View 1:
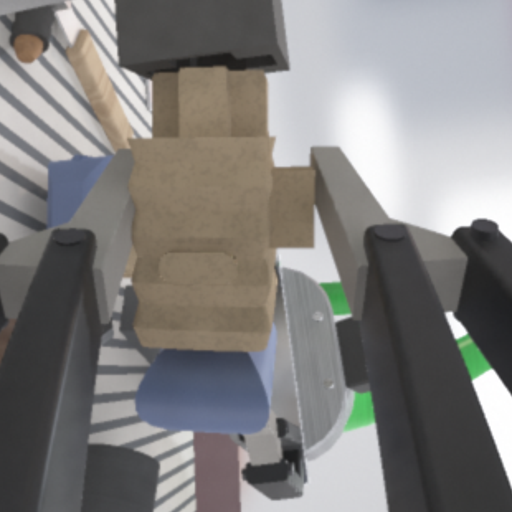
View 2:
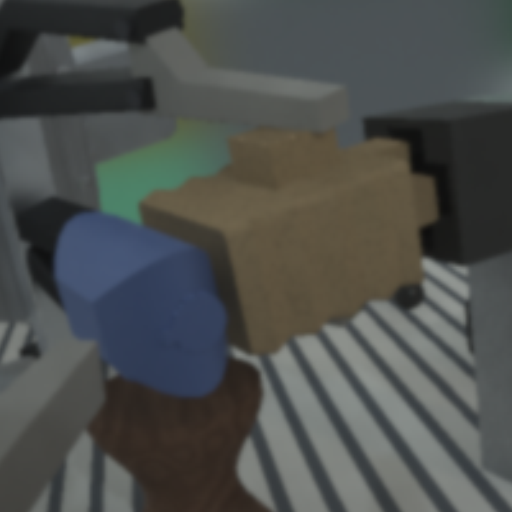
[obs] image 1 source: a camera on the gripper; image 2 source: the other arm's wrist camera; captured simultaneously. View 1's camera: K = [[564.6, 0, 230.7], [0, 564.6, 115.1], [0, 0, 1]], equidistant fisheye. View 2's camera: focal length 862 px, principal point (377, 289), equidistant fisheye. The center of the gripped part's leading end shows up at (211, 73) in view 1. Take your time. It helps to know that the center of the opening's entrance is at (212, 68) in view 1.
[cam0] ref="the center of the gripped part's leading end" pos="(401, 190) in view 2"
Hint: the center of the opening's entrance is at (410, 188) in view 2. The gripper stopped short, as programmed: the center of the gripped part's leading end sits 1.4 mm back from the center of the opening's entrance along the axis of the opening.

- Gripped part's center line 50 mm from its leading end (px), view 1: (214, 311)
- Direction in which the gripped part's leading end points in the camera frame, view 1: [-0.01, -1.00, 0.04]
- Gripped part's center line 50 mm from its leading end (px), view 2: (198, 271)
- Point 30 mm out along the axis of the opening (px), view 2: (289, 218)
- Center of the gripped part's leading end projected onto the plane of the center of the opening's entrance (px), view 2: (406, 188)
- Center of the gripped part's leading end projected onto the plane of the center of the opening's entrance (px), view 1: (210, 67)
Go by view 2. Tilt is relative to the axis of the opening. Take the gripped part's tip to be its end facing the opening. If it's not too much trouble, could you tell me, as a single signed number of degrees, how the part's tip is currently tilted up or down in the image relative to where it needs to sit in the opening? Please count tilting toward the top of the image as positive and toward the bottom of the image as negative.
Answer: +6°
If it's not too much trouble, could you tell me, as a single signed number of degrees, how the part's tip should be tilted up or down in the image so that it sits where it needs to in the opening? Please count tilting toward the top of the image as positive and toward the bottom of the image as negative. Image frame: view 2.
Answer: -6°
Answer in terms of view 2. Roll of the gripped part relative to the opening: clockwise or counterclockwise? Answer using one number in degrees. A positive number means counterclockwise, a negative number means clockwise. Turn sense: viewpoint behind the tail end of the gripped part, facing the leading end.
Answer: -4
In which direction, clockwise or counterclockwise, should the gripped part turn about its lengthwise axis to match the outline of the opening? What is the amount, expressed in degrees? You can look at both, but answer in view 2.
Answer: Counterclockwise, 4°
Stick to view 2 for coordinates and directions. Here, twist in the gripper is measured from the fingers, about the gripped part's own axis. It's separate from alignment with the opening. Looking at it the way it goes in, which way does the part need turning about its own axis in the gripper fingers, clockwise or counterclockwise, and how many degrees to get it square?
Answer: 6° clockwise
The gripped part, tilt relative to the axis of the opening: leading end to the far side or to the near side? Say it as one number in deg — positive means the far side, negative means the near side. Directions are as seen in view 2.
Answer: 1
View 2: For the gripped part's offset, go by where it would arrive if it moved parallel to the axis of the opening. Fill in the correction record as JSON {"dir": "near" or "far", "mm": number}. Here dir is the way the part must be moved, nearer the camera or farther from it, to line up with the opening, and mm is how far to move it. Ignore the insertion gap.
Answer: {"dir": "near", "mm": 1.4}
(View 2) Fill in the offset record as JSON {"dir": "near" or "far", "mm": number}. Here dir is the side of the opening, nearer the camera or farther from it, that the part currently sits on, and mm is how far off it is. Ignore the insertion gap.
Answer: {"dir": "far", "mm": 1.4}
